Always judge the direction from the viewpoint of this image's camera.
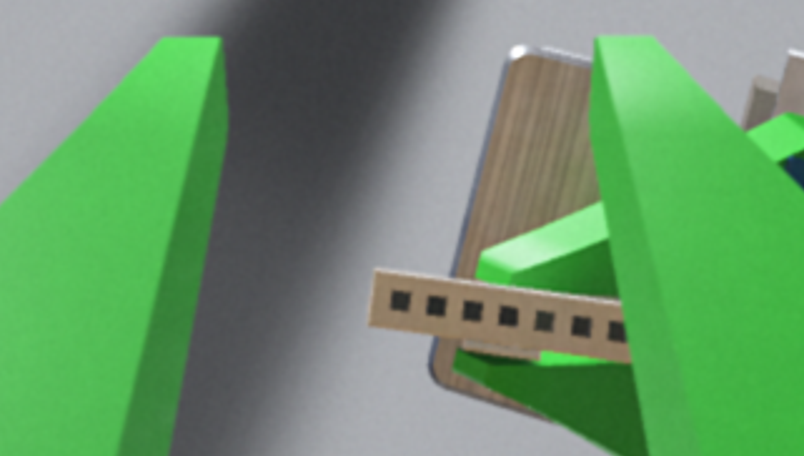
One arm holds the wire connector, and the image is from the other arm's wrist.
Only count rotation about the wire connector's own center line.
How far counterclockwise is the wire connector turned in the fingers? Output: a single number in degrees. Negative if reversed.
7
